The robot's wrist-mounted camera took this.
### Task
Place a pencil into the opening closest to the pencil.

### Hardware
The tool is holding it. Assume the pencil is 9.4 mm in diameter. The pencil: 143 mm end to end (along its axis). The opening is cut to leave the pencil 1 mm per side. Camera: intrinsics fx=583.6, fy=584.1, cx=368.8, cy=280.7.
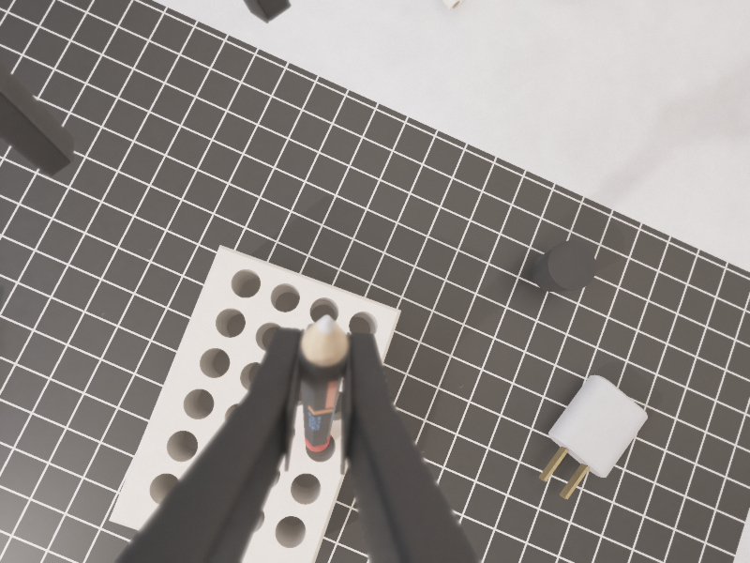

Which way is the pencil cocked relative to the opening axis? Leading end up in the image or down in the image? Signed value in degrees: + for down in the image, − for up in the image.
15
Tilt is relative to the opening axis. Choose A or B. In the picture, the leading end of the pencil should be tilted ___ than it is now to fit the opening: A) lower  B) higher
B
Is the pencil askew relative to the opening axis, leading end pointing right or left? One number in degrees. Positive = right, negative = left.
0
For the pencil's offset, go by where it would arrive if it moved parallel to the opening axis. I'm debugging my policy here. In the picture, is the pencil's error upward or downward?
Upward
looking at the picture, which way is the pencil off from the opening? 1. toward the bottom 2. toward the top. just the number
2
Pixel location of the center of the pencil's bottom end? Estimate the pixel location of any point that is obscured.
[317, 439]
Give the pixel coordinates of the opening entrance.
[320, 446]
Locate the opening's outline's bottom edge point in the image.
[320, 462]
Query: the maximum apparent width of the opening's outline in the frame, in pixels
31
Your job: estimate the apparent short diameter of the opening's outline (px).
30
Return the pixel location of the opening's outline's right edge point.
[335, 446]
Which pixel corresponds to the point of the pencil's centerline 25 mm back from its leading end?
[317, 429]
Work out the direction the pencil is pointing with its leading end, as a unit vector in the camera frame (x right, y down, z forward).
[-0.09, 0.38, 0.92]
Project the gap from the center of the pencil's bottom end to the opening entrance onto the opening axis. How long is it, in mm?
Can't tell exactly from nearly end-on: roughly 0 to 8 mm. A side view would settle it.
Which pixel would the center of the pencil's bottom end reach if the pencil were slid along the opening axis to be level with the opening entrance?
[317, 439]
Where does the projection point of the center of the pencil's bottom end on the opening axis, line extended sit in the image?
[320, 447]
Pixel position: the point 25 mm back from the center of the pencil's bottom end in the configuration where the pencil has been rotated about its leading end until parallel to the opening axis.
[317, 449]
